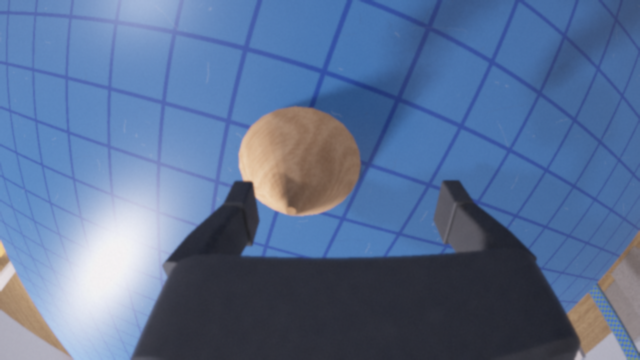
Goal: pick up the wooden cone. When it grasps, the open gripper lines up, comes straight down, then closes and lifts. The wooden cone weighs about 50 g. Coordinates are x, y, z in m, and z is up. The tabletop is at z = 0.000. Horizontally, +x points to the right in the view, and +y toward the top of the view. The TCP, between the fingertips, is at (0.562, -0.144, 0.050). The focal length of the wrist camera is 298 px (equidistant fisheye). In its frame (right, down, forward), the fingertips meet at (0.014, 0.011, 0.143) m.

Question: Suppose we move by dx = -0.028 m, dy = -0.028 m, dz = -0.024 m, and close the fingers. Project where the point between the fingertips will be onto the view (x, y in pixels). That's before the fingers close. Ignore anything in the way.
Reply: (297, 217)

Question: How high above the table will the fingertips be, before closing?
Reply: 0.026 m

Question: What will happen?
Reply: It slips out of the fingers as they lift.
